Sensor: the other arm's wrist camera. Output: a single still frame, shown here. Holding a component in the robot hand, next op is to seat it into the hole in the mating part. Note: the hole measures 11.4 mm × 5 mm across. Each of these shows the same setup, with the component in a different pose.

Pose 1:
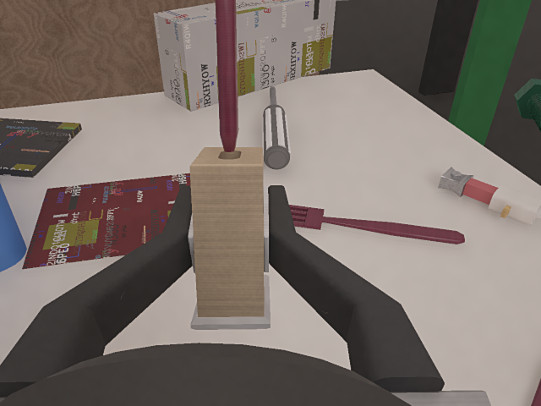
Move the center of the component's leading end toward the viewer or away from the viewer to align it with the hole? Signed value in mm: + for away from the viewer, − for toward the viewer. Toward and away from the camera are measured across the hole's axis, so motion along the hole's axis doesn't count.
0.0

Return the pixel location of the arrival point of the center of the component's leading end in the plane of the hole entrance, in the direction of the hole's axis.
(230, 154)

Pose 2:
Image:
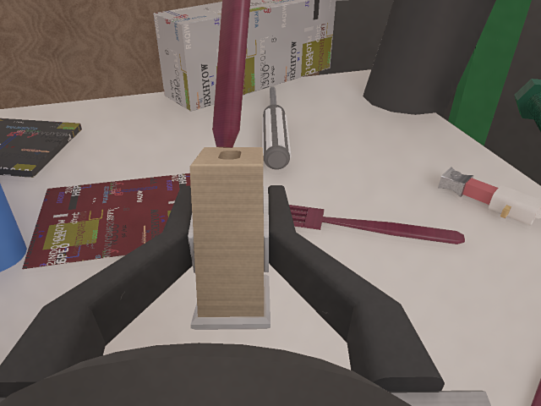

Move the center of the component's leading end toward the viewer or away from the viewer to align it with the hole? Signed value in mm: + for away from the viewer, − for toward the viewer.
-0.6

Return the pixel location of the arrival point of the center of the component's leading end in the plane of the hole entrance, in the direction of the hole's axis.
(224, 154)

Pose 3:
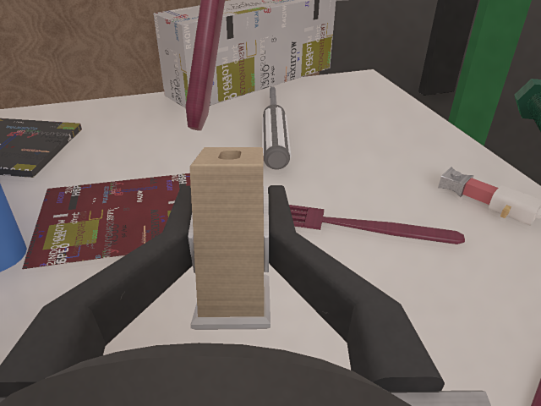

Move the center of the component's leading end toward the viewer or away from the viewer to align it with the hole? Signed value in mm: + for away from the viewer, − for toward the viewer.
2.3

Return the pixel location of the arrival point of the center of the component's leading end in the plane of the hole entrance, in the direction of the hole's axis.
(196, 157)
